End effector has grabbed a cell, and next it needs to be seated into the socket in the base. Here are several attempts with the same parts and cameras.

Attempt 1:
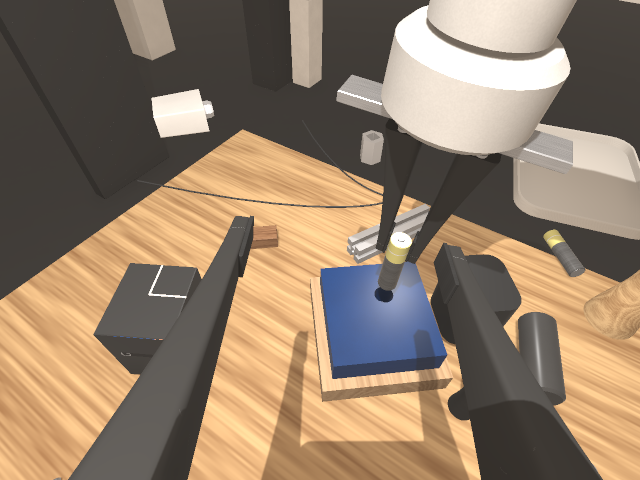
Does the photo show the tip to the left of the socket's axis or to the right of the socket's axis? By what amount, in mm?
0.2 mm right
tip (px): (387, 282)

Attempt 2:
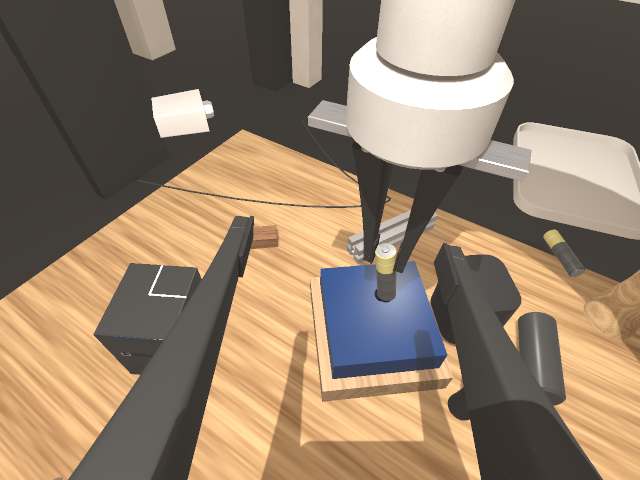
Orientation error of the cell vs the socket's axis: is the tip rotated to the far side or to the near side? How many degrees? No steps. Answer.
0 degrees
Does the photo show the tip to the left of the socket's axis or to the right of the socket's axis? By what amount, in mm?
2.0 mm right
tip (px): (386, 293)

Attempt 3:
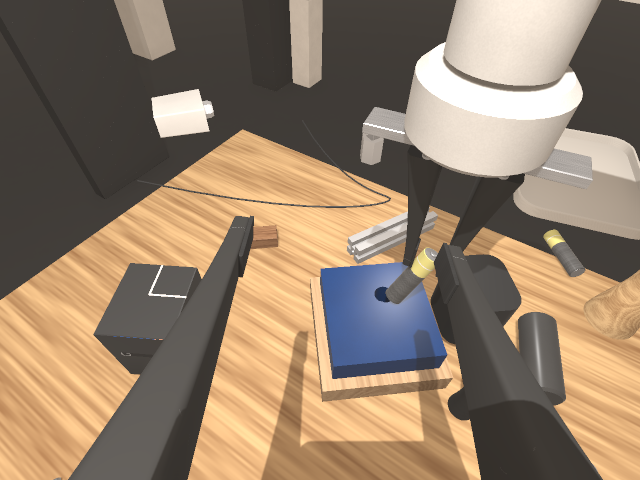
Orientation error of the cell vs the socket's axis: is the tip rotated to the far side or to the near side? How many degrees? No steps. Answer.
14 degrees to the near side
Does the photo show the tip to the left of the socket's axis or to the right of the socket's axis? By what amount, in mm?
7.3 mm right
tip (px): (393, 296)

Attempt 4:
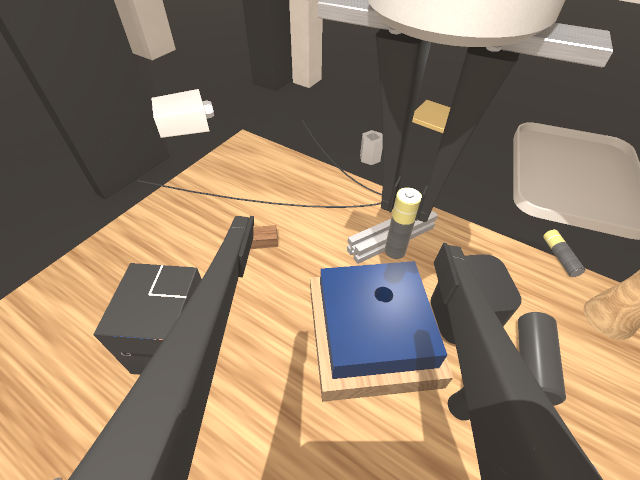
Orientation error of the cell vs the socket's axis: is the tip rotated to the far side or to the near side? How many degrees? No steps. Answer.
0 degrees
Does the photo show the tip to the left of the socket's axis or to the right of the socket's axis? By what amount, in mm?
0.0 mm
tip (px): (395, 250)

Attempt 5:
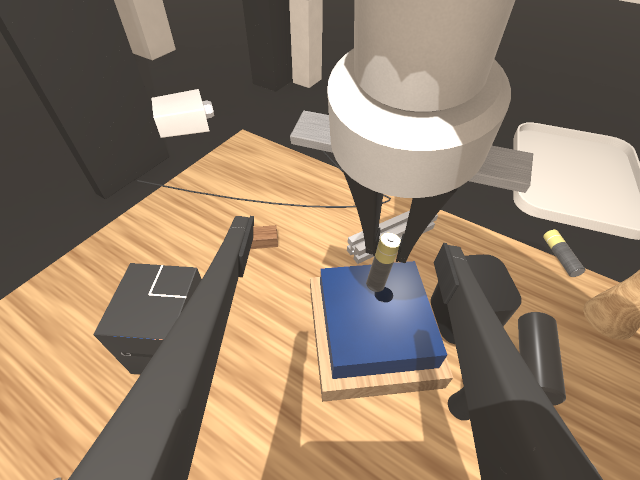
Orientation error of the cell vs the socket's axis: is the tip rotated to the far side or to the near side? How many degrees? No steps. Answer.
4 degrees to the near side
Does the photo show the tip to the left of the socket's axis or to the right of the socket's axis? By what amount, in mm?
8.1 mm left
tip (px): (375, 284)

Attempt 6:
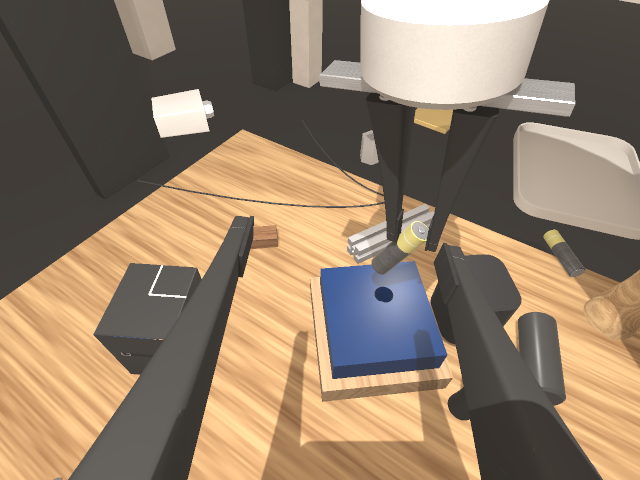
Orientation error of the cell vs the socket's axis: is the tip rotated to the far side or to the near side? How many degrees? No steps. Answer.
2 degrees to the far side
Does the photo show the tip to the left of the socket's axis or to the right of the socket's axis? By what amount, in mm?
7.9 mm left
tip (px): (379, 265)
